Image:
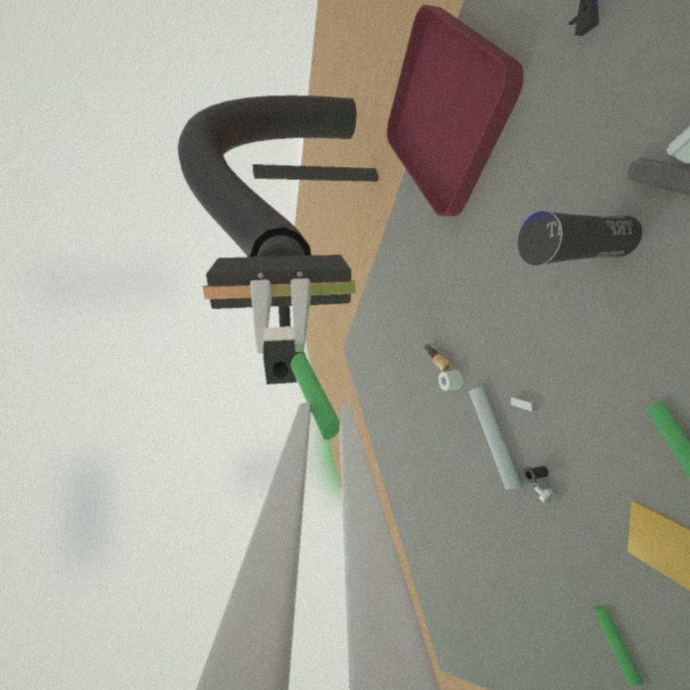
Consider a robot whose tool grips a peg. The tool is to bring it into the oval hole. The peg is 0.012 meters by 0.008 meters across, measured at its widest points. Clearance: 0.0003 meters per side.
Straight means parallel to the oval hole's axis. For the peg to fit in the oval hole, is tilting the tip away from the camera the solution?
No

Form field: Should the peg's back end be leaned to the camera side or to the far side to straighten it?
The back end should be leaned 4° to the far side.

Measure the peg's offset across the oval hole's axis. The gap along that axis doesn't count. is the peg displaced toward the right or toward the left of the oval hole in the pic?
toward the right

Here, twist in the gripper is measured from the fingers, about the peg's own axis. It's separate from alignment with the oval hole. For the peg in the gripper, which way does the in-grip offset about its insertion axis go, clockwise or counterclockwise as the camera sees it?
clockwise

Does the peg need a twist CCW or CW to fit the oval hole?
It needs a 22° twist CCW.

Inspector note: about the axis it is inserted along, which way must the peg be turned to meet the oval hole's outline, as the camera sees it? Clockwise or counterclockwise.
counterclockwise

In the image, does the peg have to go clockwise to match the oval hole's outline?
No.

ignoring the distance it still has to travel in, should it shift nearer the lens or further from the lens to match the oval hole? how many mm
further from the lens, 7.3 mm

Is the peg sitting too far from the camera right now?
No

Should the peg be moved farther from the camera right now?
Yes

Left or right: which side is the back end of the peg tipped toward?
Right

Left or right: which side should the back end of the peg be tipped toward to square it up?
Left

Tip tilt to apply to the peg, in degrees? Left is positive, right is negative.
-14°
